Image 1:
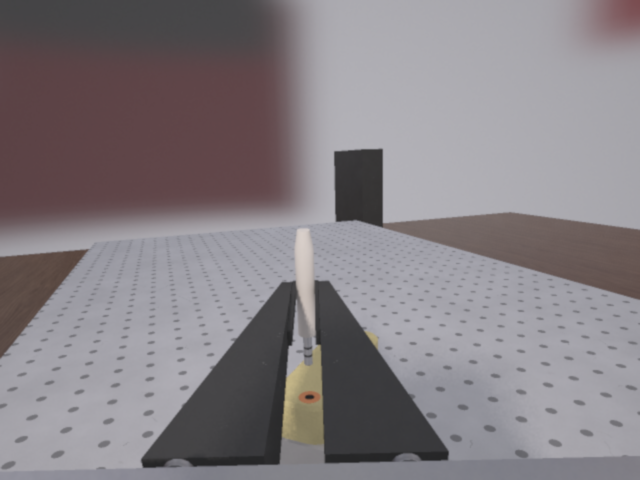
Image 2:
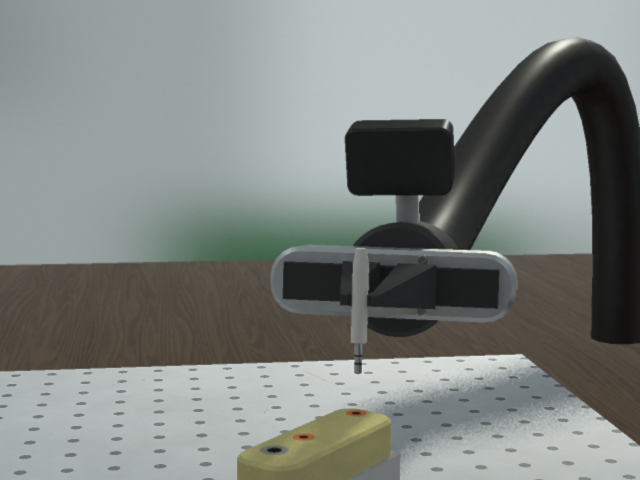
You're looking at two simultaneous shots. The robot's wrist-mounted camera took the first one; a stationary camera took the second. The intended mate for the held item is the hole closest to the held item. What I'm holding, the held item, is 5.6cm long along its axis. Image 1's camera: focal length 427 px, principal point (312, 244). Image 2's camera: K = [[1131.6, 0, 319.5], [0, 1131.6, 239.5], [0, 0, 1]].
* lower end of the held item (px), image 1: (308, 364)
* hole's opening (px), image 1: (309, 397)
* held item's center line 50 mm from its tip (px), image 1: (303, 245)
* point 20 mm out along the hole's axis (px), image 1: (308, 352)
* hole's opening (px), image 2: (356, 413)
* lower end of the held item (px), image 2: (357, 373)
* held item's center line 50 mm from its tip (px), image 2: (361, 261)
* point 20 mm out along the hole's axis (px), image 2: (356, 369)
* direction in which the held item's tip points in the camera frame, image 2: [-0.03, 1.00, 0.04]
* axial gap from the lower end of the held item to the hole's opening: 16.9 mm
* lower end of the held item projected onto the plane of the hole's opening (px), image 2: (357, 410)
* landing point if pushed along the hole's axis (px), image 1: (309, 402)
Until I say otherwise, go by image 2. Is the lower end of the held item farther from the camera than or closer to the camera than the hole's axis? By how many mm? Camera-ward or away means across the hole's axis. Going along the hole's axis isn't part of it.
farther, 4.1 mm
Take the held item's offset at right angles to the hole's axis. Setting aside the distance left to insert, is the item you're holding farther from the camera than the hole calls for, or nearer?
Farther
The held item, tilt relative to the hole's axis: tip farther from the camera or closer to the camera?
closer
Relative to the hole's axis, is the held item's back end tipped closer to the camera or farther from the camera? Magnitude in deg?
farther, 6°
